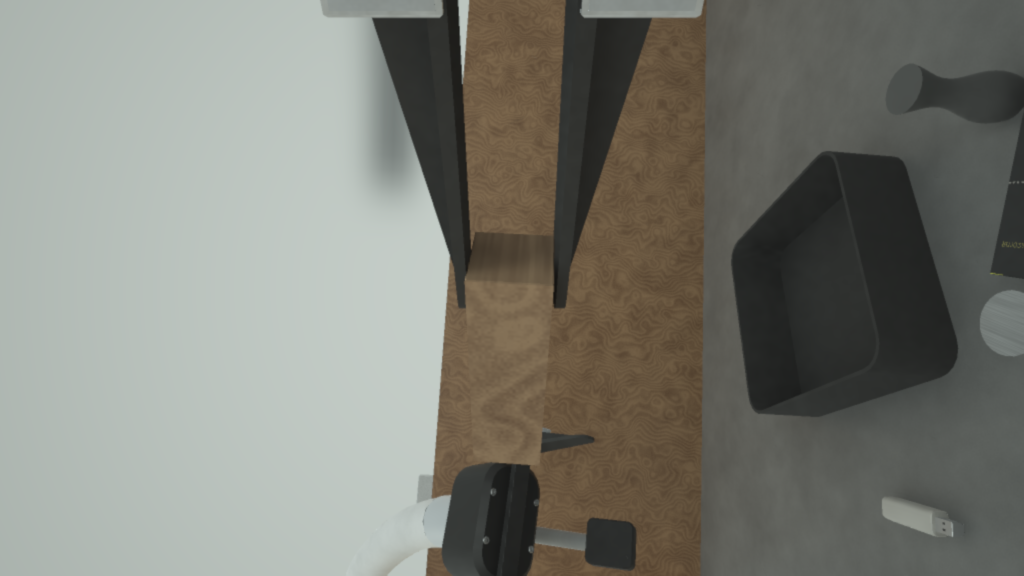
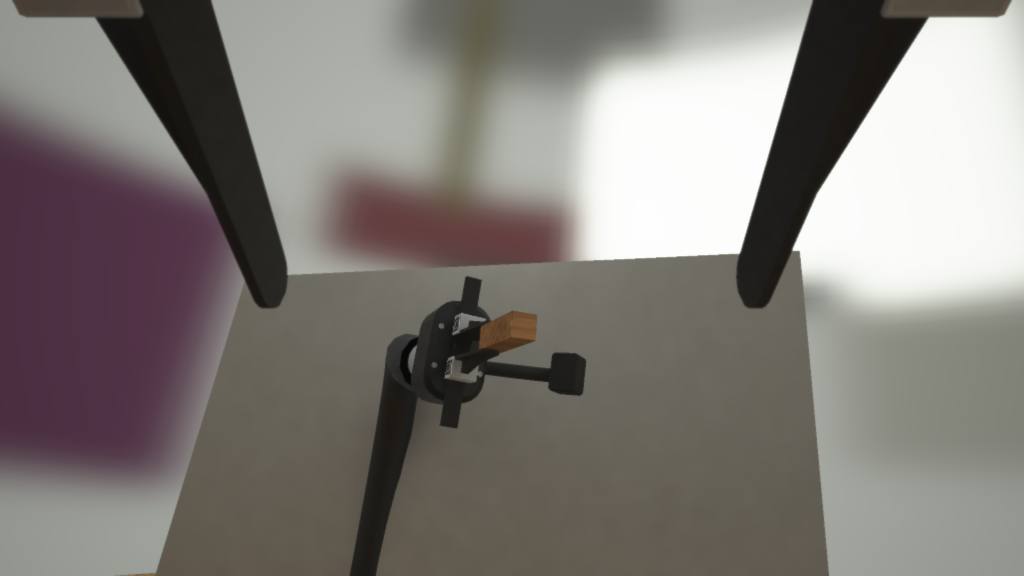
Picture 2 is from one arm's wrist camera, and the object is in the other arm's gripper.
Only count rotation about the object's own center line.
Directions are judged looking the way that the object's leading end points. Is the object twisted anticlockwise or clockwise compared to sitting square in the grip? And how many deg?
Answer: 4° clockwise
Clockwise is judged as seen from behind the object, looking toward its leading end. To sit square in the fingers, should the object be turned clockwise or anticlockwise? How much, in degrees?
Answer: 4° anticlockwise
